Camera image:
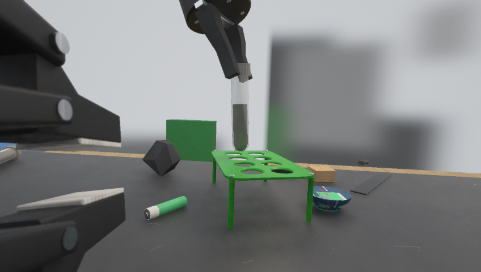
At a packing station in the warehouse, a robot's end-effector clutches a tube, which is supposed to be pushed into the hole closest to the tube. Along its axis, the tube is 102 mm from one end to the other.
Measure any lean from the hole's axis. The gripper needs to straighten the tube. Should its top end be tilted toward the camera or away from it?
away
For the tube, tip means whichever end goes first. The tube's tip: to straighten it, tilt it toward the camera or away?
Toward, by 6°.
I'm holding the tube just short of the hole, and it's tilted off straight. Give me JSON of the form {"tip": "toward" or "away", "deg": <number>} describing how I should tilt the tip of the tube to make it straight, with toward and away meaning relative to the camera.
{"tip": "toward", "deg": 6}
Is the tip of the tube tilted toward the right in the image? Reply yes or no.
yes
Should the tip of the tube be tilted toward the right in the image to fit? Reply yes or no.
no
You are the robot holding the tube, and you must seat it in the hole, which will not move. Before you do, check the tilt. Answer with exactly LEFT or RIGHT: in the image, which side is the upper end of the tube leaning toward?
LEFT
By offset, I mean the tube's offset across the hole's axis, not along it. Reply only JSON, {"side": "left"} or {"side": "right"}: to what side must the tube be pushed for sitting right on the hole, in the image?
{"side": "left"}
